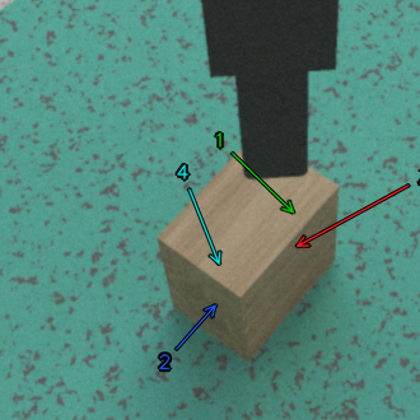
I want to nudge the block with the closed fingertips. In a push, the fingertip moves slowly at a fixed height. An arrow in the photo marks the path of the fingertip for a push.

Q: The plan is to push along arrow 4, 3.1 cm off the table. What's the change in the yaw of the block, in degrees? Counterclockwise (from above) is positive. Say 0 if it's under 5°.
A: 35
